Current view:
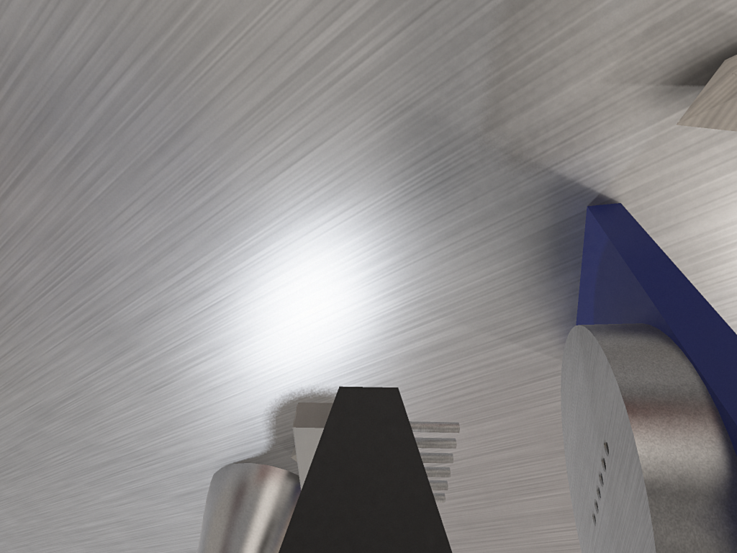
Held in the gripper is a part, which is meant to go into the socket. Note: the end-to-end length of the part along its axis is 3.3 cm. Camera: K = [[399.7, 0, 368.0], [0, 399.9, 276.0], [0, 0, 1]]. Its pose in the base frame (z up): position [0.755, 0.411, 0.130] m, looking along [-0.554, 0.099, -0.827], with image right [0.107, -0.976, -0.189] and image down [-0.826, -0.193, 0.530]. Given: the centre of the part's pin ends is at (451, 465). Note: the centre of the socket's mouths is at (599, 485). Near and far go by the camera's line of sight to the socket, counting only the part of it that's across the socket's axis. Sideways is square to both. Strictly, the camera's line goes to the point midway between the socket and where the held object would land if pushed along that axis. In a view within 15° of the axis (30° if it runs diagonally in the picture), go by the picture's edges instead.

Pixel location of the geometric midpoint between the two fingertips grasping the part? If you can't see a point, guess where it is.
(367, 451)

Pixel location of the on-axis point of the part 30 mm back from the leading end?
(314, 462)

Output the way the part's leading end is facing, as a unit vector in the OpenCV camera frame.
[1.00, 0.02, -0.01]

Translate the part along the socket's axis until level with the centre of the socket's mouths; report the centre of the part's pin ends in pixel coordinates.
(606, 474)

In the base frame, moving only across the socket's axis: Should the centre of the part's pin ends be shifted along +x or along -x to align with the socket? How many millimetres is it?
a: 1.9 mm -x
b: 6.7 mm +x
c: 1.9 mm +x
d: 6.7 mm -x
d

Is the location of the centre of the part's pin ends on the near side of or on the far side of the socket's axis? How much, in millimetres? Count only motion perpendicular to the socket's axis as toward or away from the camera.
Near side, 6.9 mm

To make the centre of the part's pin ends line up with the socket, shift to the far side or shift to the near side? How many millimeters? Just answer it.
Far side, 6.9 mm

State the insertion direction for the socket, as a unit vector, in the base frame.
[0.30, -0.96, 0.00]

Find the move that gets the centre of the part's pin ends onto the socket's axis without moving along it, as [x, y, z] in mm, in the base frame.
[-6.7, -2.1, -2.0]

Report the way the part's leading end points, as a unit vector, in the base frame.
[0.10, -0.98, -0.18]

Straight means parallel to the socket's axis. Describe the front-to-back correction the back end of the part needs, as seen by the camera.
Leaning away from the camera

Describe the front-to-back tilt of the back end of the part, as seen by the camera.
Leaning toward the camera

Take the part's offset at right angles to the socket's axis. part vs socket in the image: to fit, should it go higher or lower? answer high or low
low

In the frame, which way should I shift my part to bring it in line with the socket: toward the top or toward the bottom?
bottom
